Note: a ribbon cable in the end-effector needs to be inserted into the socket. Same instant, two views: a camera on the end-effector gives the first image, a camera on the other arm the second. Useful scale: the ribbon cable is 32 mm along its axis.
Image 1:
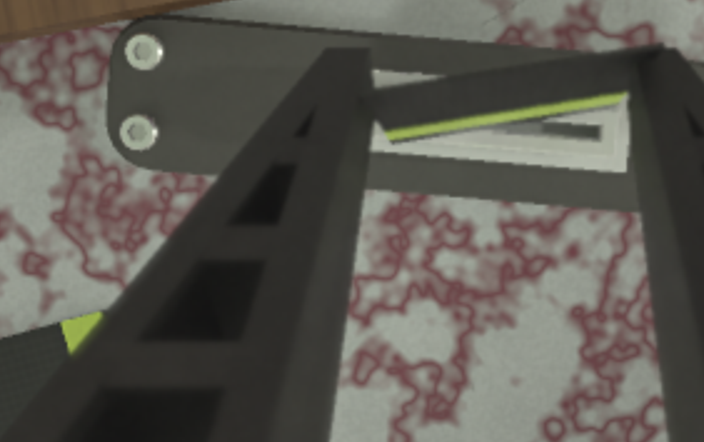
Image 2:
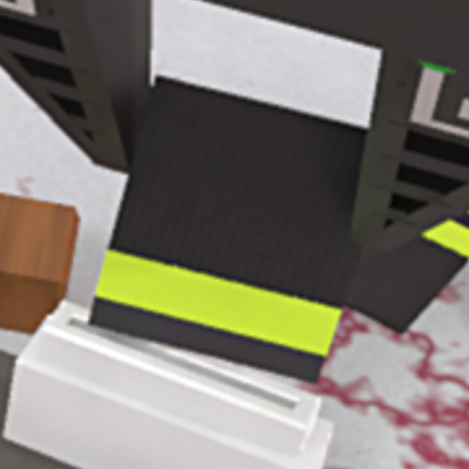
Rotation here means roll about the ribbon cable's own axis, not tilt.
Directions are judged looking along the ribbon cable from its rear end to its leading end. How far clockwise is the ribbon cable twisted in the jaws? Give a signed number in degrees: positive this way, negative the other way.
-10
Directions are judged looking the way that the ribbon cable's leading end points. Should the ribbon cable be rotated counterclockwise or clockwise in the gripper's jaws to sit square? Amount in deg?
Clockwise, 10°
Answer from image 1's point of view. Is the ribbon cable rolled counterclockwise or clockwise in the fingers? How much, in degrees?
Counterclockwise, 10°
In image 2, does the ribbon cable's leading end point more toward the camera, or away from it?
Away
